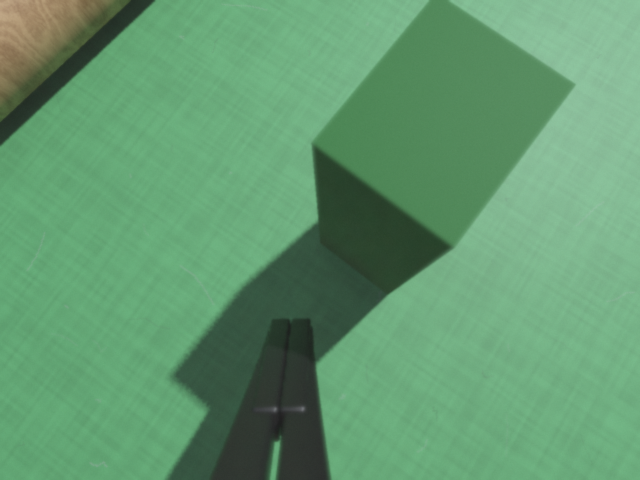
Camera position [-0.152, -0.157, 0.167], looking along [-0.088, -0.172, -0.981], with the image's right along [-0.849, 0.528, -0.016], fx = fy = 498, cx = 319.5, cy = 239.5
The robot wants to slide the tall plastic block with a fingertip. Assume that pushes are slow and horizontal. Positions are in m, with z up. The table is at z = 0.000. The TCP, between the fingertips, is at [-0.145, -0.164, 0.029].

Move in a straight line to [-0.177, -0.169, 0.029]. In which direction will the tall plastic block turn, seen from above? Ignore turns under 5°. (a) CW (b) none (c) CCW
c

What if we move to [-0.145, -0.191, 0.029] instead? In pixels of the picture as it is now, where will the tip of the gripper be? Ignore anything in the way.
[242, 249]

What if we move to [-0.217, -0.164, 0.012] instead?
[489, 209]
